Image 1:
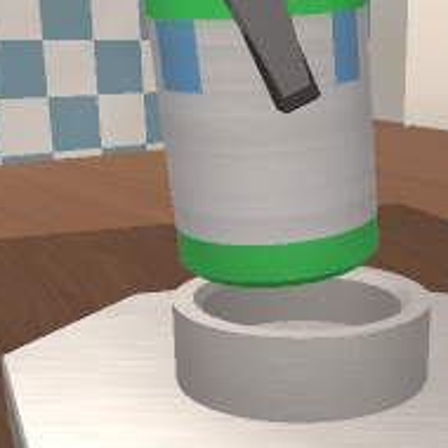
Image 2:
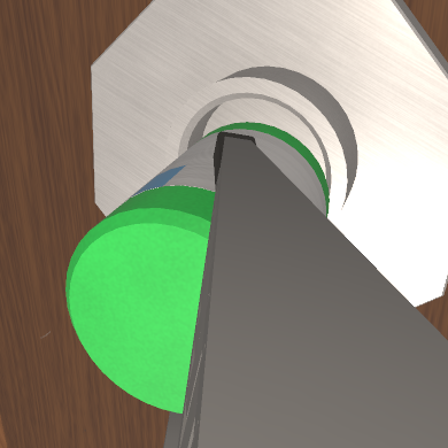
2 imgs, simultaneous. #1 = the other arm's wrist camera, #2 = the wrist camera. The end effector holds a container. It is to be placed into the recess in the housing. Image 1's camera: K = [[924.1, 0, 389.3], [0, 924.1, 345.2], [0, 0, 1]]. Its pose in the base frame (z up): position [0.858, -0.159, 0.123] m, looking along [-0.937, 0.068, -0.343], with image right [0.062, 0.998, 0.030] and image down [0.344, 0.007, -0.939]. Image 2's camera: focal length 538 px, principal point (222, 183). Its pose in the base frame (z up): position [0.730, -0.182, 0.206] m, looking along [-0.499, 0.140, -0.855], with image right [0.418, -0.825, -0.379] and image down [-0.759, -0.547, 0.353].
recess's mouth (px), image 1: (303, 294)
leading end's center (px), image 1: (281, 256)
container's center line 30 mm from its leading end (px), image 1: (268, 122)
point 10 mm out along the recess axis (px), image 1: (303, 252)
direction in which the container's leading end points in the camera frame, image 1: [0.04, 0.91, 0.41]
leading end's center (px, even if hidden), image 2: (253, 194)
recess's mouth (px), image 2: (250, 173)
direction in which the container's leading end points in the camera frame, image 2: [0.29, -0.34, 0.90]
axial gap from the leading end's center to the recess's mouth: 9 mm
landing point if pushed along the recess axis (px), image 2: (262, 184)
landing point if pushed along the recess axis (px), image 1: (281, 293)
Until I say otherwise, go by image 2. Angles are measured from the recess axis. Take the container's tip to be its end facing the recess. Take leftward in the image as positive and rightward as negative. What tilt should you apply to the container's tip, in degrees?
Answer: -6°
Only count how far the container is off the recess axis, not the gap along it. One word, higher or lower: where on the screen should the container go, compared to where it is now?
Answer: higher
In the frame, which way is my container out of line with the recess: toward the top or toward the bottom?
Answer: bottom
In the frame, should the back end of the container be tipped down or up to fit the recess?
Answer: down
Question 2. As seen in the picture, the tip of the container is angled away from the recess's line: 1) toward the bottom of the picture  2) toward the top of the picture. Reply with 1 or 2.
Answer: 1
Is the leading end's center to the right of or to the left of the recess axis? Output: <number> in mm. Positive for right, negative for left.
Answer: 4
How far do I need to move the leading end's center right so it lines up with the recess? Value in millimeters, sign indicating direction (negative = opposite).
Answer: -4
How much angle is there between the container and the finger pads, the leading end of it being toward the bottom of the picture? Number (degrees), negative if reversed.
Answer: 3
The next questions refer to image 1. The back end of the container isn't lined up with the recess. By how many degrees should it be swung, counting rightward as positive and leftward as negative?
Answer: +4°
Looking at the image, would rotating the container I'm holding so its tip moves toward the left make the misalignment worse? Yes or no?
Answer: No
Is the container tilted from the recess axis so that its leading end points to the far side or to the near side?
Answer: far side
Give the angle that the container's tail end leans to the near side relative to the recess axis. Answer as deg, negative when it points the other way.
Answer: 4
